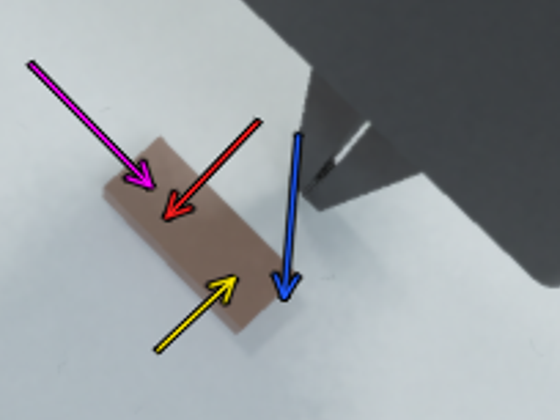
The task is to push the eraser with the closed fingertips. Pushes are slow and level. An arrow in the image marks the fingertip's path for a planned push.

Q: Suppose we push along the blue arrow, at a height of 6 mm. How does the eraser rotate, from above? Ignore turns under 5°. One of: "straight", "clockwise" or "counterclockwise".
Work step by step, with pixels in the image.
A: The push goes from (298, 135) to (284, 297).
In the image, it goes mostly down.
The center of mass is at (197, 235).
The push's line passes right of the center of mass.
Pushing down, right of the center of mass, turns it clockwise.
Answer: clockwise
